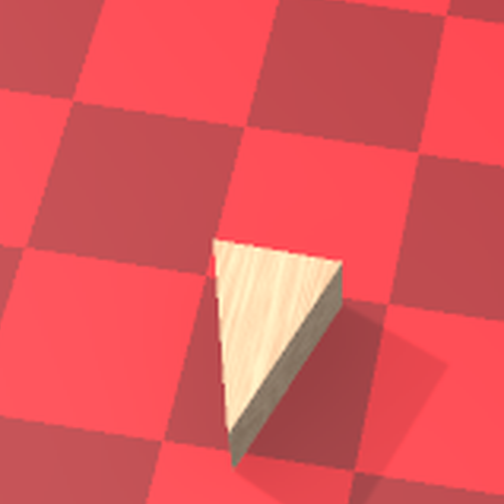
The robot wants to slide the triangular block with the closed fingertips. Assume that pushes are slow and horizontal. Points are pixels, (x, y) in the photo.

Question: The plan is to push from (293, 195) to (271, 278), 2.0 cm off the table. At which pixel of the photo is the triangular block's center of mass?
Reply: (263, 330)

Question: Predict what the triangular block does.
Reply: It slides along with almost no turn.
